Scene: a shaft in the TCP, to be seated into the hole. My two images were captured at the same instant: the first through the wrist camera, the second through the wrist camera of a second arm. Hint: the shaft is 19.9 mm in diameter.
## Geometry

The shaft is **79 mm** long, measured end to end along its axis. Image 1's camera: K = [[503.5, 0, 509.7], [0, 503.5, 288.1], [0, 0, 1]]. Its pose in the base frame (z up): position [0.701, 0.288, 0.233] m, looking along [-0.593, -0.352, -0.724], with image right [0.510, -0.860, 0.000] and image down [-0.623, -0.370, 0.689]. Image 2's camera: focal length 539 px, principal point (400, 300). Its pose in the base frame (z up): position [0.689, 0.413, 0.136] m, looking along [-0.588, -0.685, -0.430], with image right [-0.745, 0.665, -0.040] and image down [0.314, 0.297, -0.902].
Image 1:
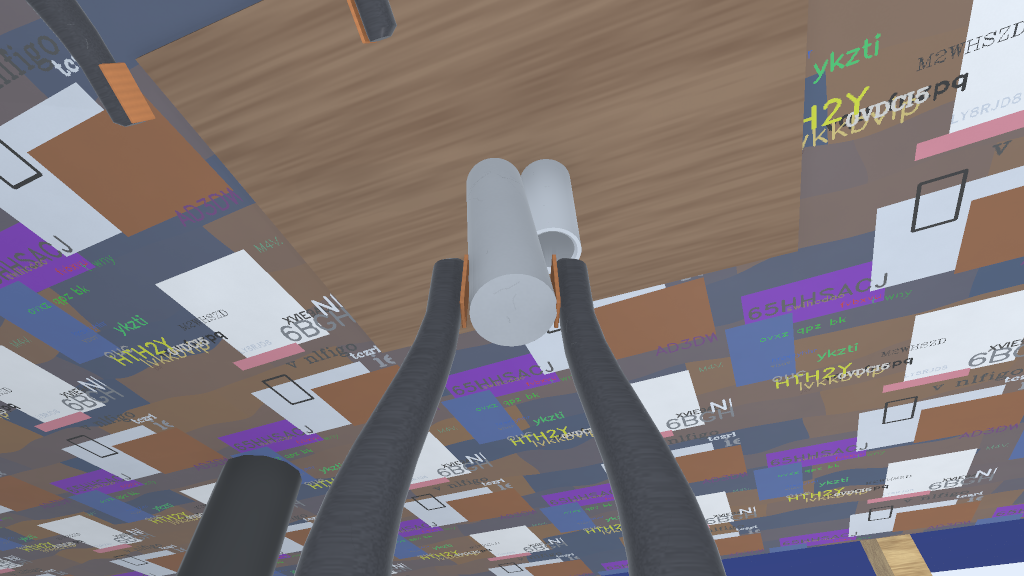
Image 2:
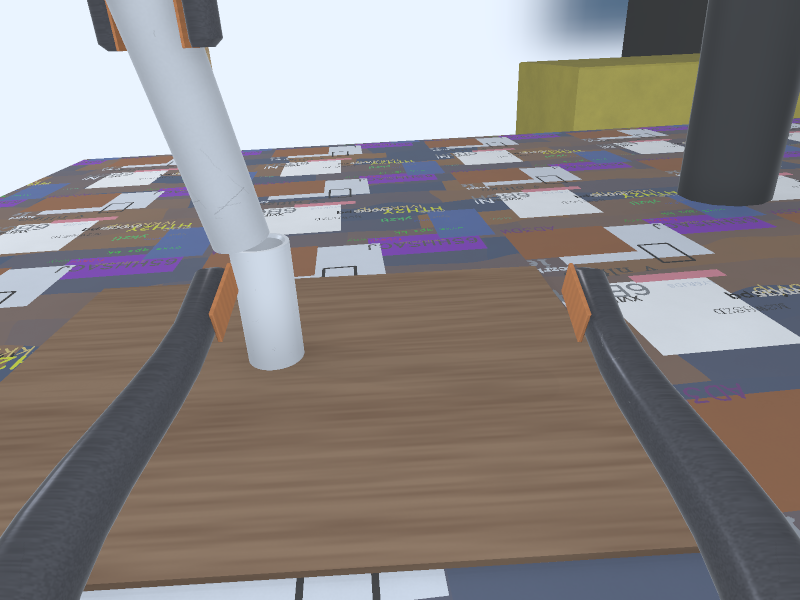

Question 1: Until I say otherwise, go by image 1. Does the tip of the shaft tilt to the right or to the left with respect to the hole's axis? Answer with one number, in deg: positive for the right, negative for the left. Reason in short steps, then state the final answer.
Tip at (494, 185)
50 mm back along its center line: (504, 251)
If it were straight, that would be at (490, 280)
The difference has a component of 16.6 px to the right
At about 3.58 px/mm, that's 16.6 / 3.58 = 4.6 mm
Its tail end leans asin(4.6 / 50) = 5° that way, so its tip points to the left
=> -5

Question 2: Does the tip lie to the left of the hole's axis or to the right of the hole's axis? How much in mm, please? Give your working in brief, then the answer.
Tip at (494, 185), hole at (551, 251)
Gap along the axis ≈ 19.0 mm
Pushed straight in, it lands at (495, 158)
Its miss has a component of 52.2 px to the left
Scale that way ≈ 2.41 px/mm
Offset = 52.2 / 2.41 = 21.7 mm
=> Left, 21.7 mm

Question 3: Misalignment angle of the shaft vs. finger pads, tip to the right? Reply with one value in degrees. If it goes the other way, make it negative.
-5

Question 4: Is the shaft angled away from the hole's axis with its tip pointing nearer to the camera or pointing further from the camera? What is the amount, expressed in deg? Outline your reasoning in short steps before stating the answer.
Tip at (494, 185)
50 mm back along its center line: (504, 251)
If it were straight, that would be at (490, 280)
The difference has a component of 25.6 px nearer to the camera
At about 2.72 px/mm, that's 25.6 / 2.72 = 9.4 mm
Its tail end leans asin(9.4 / 50) = 11° that way, so its tip points further from the camera
=> Further, 11°

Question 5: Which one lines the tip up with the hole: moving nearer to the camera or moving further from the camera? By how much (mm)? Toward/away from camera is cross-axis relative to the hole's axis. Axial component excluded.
Further, 47.5 mm

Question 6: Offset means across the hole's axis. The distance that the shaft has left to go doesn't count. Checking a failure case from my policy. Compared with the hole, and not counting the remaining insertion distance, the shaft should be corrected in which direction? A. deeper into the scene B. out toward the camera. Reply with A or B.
A
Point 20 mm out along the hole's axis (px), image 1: (554, 282)
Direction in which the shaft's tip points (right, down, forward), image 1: [-0.08, -0.53, 0.84]
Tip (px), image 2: (241, 238)
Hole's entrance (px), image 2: (258, 242)
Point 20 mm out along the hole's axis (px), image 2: (251, 198)
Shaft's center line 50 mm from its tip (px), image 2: (182, 89)
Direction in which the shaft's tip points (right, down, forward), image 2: [0.18, 0.81, 0.56]
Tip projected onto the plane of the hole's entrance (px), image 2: (250, 289)

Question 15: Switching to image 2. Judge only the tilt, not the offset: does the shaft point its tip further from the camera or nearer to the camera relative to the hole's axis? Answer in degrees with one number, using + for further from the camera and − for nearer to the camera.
7

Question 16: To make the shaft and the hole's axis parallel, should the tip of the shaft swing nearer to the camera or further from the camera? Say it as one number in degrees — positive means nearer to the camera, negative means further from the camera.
7
